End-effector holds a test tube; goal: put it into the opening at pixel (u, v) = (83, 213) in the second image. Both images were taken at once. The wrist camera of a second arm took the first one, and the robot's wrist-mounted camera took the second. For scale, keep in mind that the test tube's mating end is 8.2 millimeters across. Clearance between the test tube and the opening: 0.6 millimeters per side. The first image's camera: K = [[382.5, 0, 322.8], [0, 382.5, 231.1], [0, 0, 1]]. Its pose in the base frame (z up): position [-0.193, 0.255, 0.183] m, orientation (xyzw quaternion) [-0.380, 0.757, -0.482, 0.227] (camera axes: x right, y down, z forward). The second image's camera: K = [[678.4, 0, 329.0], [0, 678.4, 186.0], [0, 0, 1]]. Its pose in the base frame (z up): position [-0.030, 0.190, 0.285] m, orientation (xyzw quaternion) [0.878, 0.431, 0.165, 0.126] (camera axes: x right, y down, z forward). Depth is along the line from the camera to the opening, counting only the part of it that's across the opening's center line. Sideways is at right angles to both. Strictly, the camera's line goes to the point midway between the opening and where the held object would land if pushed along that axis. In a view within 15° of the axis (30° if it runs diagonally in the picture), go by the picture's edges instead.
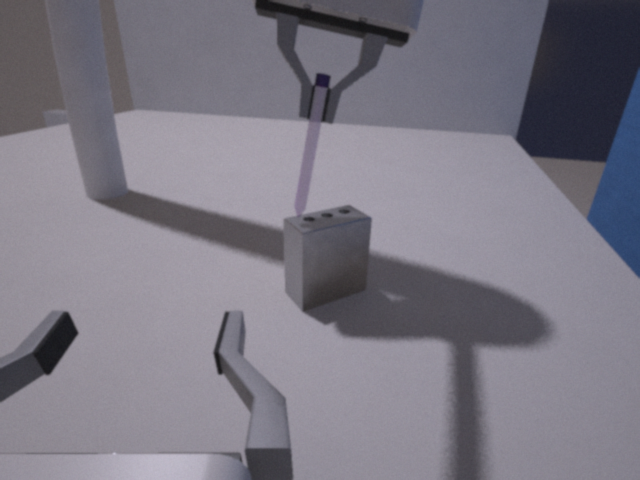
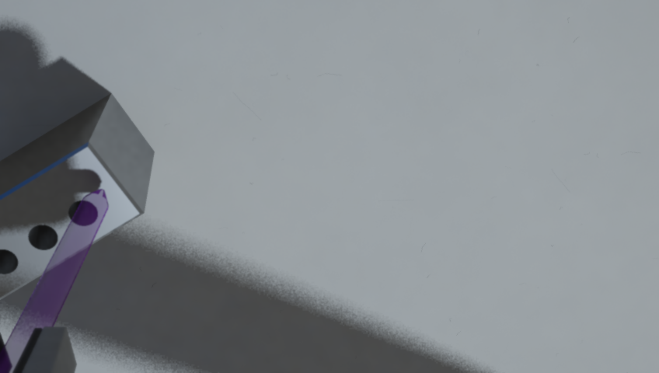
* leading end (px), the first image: [298, 216]
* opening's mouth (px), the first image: [309, 219]
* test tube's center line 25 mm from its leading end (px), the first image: [304, 182]
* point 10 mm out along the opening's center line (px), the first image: [309, 206]
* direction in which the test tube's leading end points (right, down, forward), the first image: [-0.19, 0.95, 0.24]
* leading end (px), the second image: [101, 191]
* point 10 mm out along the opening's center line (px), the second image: [78, 225]
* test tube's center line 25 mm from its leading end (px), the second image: [78, 238]
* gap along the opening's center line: 6.1 mm
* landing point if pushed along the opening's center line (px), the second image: [104, 184]
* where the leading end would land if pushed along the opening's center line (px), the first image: [298, 224]
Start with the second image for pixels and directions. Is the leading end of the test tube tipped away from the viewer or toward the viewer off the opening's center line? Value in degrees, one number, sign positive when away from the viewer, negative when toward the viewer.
-14
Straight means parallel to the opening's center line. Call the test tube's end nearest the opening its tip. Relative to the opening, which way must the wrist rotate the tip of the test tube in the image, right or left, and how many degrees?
Left, 4 degrees
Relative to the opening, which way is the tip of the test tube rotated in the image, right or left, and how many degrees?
Right, 4 degrees
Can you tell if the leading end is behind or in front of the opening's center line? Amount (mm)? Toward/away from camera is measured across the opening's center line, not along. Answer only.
in front, 12.1 mm
